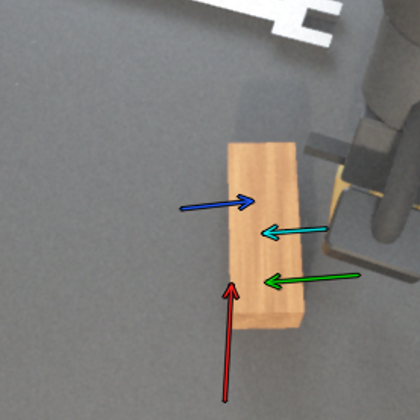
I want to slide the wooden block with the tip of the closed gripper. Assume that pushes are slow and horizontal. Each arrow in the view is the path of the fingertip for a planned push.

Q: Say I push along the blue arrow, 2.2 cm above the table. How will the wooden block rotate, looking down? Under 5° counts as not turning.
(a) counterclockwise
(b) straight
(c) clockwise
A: c
